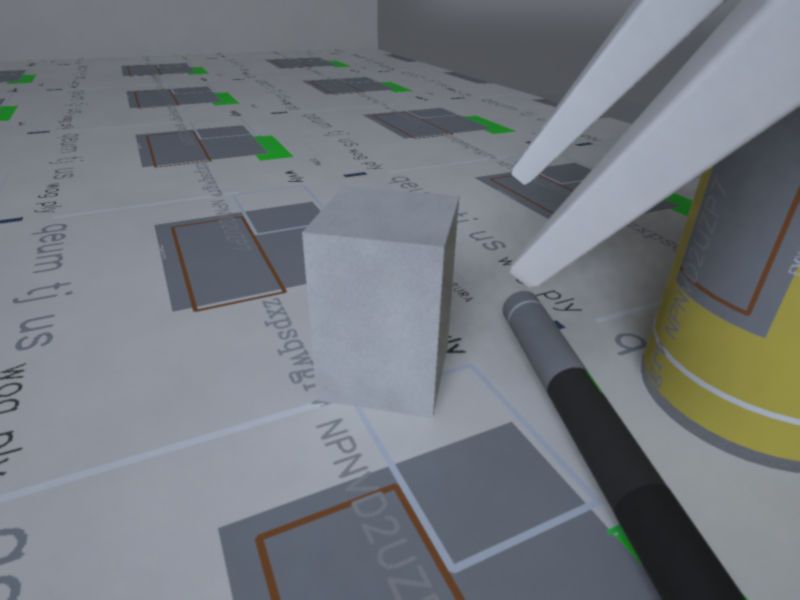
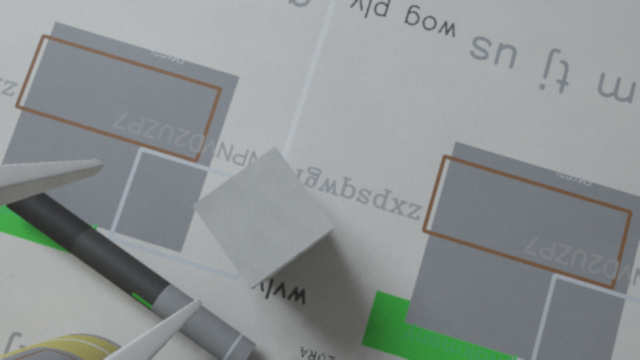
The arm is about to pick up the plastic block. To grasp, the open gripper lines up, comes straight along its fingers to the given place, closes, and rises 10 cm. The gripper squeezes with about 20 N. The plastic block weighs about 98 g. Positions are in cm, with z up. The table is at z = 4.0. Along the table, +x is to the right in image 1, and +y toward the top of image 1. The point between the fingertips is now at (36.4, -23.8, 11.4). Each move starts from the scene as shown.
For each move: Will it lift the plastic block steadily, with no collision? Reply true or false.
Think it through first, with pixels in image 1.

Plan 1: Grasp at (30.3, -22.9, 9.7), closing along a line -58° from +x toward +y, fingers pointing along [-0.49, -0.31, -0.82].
Open fingertips: (258, 220) and (344, 306)
Their height above the table: 5.7 cm
Way in: clear.
The fingers overlap it by 1.1 cm from their tips.
They meet a corner or a slope.
That's too steep for friction to hold.
Answer: false

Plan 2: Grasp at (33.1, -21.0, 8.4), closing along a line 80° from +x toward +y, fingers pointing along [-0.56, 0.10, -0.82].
Open fingertips: (369, 318) and (406, 230)
Their height above the table: 4.4 cm
Way in: clear.
The fingers overlap it by 2.7 cm from their tips.
Width at the pads: 4.0 cm
Once gripped, the pads press on it head-on.
Weight: about 98 g
Center of mass: (386, 299)
The pads can hold that.
Answer: true
